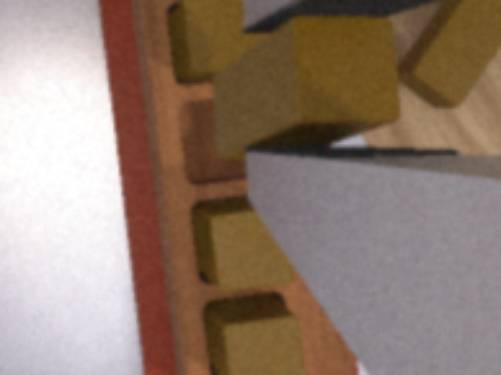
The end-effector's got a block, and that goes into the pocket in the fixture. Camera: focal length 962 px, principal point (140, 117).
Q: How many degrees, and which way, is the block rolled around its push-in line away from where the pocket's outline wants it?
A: 6° clockwise.
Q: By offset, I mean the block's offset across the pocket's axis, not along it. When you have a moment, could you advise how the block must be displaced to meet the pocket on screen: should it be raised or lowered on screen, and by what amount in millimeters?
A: Lowered, 4.3 mm
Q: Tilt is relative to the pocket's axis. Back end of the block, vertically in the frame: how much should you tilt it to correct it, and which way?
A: 9°, down
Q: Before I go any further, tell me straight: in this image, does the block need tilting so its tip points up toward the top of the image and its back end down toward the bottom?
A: Yes
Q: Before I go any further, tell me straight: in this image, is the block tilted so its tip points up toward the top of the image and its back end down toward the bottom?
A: No
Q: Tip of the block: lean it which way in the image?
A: Right
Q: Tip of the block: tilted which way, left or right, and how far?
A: 8° to the left
